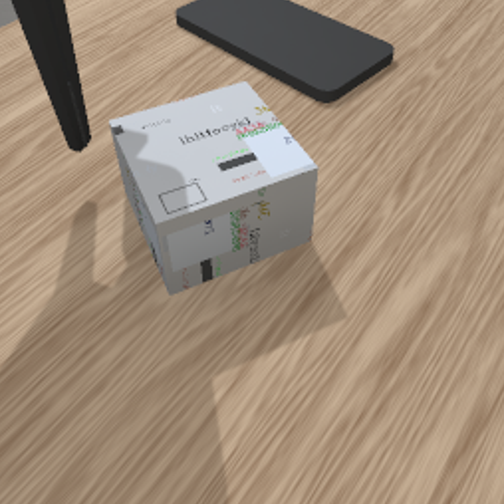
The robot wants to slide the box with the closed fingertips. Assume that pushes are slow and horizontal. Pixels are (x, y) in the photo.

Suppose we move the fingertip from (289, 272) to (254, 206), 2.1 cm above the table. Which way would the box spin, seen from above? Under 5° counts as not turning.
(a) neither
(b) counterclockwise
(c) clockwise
b

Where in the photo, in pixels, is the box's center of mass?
(210, 180)

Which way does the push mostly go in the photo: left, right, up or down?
up
